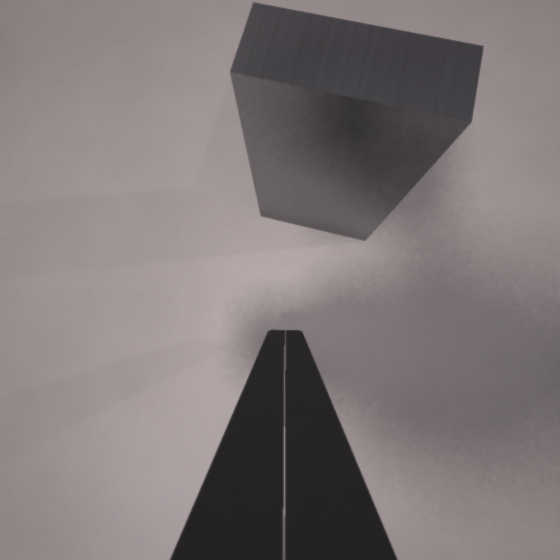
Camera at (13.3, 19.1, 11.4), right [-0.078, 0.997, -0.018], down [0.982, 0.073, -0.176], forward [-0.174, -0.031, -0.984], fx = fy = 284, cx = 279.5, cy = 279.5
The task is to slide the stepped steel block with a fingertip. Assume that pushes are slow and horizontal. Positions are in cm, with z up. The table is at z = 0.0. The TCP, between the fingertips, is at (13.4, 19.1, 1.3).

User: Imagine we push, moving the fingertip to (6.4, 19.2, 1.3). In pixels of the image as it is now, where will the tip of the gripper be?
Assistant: (300, 154)

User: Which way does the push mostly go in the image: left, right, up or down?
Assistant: up

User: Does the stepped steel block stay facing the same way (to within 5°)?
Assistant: No
